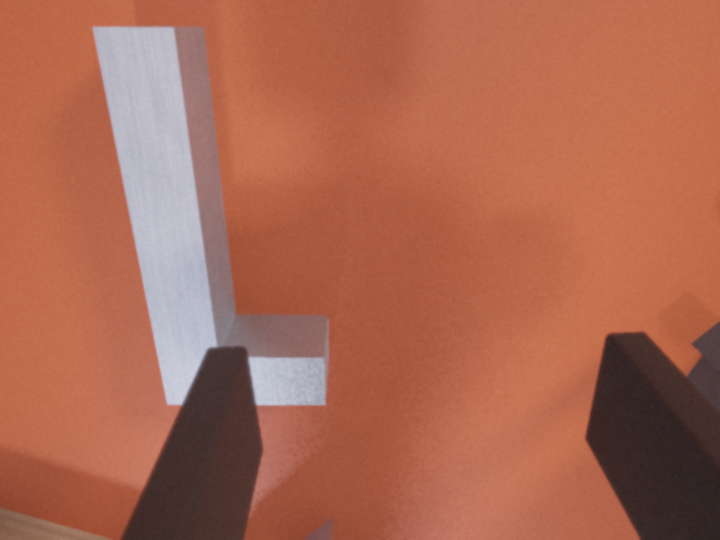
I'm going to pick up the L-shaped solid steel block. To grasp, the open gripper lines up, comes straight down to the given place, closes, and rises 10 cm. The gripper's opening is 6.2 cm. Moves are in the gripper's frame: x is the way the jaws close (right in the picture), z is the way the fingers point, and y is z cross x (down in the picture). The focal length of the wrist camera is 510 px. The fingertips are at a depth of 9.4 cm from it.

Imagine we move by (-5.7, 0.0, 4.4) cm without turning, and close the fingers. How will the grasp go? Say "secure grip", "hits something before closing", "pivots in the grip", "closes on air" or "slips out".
closes on air
